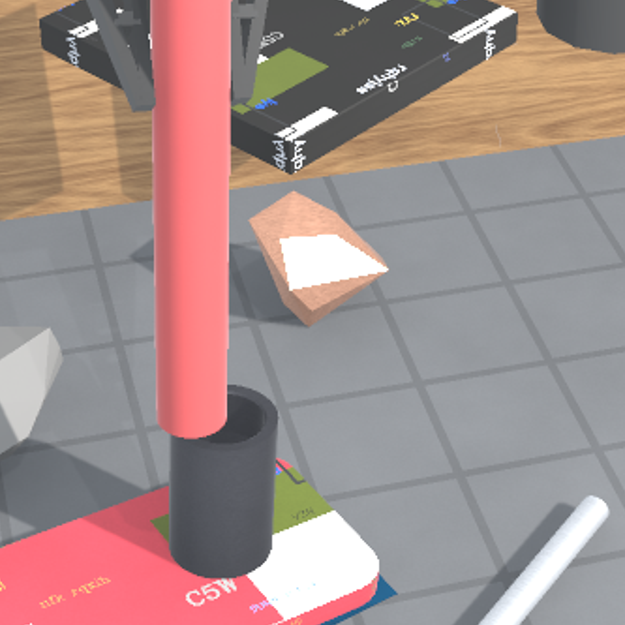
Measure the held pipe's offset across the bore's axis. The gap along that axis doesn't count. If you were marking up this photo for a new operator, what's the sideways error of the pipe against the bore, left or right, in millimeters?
Left, 8.1 mm

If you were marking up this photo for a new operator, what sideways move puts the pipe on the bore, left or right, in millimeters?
Right, 8.1 mm

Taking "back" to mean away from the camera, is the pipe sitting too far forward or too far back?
too far forward
